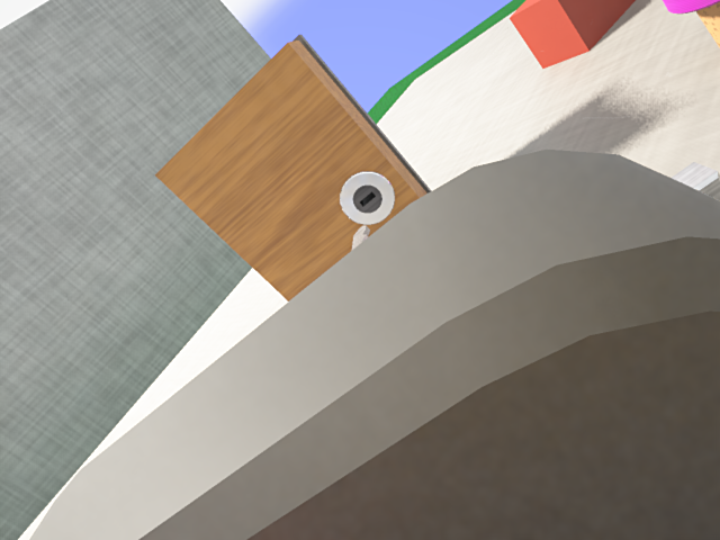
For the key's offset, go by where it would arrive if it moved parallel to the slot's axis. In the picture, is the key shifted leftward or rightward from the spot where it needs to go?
It's shifted leftward.
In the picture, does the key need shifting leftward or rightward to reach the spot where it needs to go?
It needs shifting rightward.
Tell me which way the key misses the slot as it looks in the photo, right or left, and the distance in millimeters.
Left, 2 millimeters
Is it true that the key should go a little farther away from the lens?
Yes
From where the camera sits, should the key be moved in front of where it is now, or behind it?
behind
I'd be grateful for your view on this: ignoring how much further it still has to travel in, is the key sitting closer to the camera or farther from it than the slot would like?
closer
